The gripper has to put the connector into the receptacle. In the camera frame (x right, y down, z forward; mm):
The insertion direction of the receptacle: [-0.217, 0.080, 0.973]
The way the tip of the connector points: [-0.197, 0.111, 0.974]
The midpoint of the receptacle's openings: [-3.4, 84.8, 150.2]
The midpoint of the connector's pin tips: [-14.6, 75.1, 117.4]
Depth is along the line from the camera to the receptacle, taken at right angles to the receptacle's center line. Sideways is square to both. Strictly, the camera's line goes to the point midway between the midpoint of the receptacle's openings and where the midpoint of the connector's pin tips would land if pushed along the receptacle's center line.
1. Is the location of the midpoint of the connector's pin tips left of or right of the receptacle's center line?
Left
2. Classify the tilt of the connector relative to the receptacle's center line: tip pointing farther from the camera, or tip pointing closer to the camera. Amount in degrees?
Farther, 2°
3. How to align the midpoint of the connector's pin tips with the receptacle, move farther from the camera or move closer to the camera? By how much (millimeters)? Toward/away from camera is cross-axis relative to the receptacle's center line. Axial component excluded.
Farther, 12 mm
